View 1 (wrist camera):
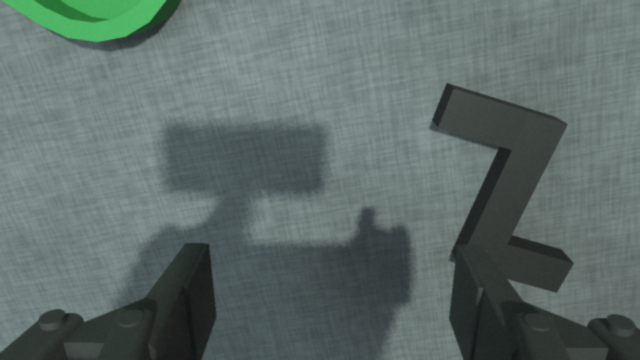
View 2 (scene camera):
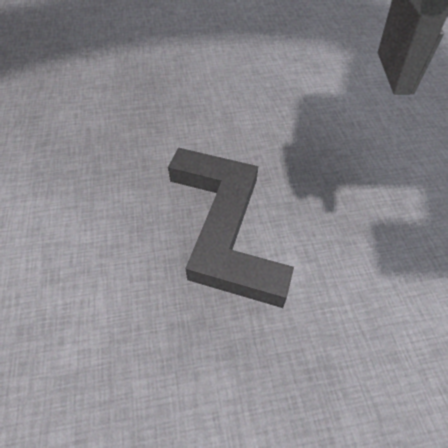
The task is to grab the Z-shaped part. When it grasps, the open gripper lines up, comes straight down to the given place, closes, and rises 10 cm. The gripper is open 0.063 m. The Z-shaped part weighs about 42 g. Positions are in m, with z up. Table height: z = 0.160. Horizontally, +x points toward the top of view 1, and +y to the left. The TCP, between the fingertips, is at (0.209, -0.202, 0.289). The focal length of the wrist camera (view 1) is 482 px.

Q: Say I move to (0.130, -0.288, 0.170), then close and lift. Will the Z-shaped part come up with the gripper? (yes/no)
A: no

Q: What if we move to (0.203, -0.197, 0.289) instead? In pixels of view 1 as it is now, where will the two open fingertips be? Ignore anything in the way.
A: (197, 298) and (432, 300)

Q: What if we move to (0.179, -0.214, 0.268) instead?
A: (274, 324) and (467, 326)

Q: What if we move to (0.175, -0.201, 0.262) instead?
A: (238, 321) and (423, 323)
